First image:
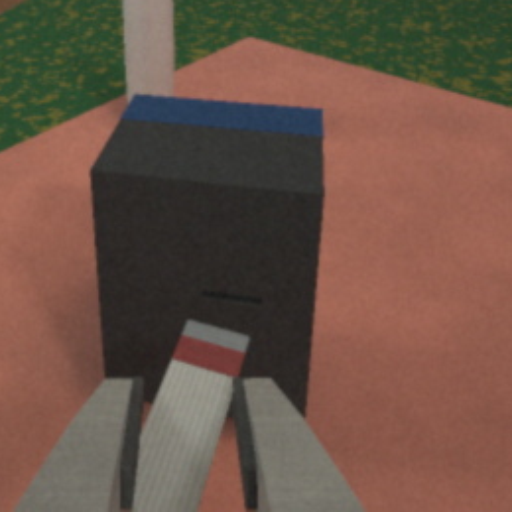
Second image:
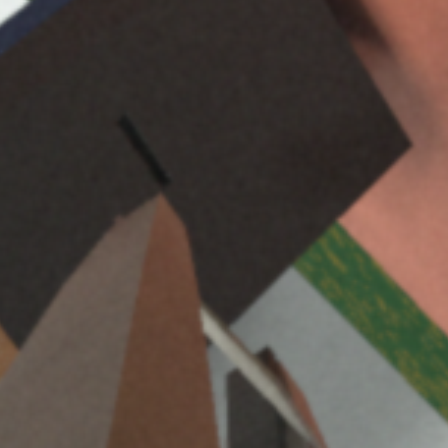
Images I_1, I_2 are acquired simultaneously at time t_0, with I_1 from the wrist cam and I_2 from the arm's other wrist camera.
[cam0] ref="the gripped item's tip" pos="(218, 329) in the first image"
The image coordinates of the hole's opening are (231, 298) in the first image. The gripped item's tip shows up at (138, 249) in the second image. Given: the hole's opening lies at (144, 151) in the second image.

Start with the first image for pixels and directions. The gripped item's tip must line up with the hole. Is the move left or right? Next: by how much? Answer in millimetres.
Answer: 2 mm right
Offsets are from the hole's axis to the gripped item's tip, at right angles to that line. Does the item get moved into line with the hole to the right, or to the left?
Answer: right
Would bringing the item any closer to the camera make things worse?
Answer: Yes
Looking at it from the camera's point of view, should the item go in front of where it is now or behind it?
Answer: behind
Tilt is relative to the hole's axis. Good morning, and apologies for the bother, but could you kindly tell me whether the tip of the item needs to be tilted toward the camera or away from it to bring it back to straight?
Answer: Away
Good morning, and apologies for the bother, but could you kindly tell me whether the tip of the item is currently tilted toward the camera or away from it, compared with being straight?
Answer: Toward
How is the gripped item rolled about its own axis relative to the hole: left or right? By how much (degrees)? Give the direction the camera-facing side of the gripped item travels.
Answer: 0°
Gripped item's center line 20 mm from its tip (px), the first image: (187, 415)
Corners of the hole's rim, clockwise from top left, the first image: (202, 291), (260, 299), (260, 305), (202, 297)
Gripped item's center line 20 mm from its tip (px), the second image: (213, 327)
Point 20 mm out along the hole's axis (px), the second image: (190, 197)
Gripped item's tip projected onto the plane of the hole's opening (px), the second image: (98, 196)
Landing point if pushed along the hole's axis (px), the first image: (229, 265)
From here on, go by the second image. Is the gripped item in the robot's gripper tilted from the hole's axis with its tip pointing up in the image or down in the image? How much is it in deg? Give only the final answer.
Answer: 5° up
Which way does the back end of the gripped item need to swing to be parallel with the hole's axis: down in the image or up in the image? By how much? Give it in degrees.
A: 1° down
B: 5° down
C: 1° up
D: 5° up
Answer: D
